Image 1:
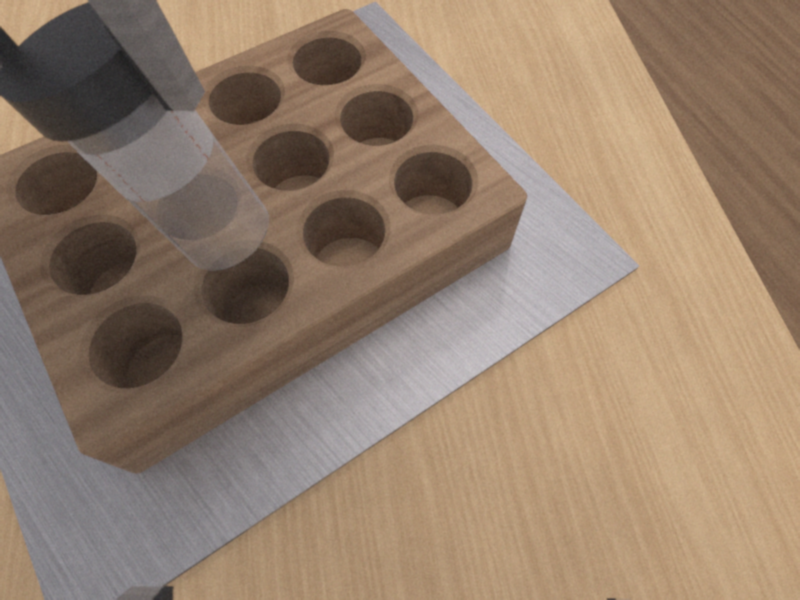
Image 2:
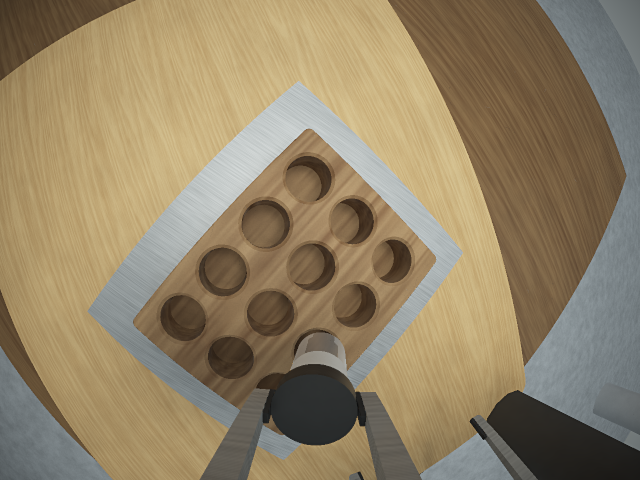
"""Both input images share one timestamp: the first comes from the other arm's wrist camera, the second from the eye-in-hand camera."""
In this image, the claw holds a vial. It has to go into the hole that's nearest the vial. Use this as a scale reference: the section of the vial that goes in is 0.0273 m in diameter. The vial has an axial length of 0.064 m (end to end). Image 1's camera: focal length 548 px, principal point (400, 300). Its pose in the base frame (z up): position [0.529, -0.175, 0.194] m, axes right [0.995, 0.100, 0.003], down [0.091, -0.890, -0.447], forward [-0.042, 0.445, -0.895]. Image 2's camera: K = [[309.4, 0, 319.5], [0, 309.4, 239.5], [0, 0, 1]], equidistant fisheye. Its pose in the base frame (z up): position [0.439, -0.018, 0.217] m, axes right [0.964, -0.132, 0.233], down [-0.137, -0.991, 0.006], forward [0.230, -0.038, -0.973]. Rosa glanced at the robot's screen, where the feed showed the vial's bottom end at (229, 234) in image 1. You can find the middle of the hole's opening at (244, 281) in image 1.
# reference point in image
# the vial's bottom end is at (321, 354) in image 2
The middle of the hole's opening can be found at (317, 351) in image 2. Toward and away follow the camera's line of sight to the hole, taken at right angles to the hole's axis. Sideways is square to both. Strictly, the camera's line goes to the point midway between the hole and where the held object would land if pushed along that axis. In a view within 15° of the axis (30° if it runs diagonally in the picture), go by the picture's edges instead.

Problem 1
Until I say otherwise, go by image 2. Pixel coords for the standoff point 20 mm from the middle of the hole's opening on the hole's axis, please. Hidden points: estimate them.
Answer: (324, 363)
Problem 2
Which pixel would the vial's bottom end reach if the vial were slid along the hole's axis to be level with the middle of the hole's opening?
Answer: (314, 343)
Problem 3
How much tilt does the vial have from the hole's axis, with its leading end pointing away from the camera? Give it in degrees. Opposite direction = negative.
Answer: 9
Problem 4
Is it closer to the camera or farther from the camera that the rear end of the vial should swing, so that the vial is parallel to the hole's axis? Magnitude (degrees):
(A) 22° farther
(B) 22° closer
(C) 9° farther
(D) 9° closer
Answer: C
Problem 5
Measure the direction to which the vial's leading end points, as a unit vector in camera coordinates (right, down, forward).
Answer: [0.05, 0.01, 1.00]
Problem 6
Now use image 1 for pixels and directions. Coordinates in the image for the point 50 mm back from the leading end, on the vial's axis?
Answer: (115, 102)
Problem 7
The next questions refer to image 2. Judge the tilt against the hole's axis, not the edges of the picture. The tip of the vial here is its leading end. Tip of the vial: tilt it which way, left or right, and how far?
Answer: 13° to the left
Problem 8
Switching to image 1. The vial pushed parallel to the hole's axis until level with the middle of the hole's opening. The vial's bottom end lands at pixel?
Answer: (244, 265)
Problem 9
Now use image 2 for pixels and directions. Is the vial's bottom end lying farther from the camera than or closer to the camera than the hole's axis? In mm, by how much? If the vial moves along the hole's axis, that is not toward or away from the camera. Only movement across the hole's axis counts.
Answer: closer, 5.9 mm
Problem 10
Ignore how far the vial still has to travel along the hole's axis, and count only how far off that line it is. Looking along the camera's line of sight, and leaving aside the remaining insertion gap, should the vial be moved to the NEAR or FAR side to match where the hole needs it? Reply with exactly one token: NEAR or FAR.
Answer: FAR
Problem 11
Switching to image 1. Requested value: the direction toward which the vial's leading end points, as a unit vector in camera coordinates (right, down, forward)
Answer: [0.26, 0.50, 0.82]
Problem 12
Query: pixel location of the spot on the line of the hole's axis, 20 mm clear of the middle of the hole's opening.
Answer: (227, 249)
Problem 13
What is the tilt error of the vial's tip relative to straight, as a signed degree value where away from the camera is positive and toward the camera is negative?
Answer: -12°
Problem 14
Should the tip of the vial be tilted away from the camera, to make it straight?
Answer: Yes
